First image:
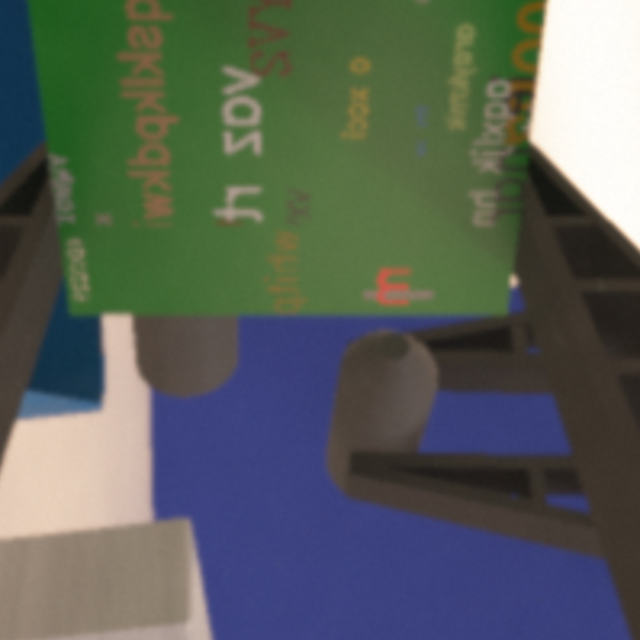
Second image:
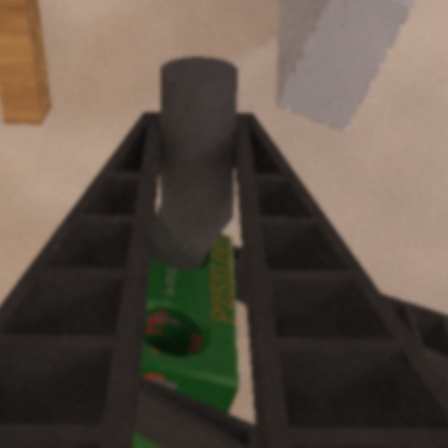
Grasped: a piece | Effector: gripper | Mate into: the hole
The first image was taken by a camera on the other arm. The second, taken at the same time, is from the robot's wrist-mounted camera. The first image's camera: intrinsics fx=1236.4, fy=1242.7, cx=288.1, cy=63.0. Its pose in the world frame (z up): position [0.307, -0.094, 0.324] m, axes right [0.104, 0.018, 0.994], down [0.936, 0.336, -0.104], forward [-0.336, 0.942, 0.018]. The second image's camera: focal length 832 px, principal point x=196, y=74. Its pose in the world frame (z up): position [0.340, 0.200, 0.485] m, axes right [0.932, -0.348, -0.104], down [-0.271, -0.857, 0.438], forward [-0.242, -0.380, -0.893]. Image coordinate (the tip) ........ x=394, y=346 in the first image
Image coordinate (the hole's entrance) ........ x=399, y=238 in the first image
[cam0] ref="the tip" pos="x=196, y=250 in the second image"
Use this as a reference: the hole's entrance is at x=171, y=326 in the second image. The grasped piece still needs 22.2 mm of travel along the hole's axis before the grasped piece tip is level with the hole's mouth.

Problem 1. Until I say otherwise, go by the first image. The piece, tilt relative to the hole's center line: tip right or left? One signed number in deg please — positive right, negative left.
4
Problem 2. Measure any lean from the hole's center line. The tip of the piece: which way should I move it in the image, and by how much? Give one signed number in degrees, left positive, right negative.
4°
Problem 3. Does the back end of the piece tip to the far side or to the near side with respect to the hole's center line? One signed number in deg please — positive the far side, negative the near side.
16
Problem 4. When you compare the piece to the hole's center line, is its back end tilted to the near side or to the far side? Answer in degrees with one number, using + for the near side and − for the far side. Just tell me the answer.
-16
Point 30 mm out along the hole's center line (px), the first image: x=389, y=384
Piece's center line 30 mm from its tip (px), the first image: x=376, y=430
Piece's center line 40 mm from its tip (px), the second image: x=198, y=79
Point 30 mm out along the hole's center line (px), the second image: x=209, y=220
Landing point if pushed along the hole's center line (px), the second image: x=169, y=327
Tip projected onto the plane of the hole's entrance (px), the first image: x=402, y=235
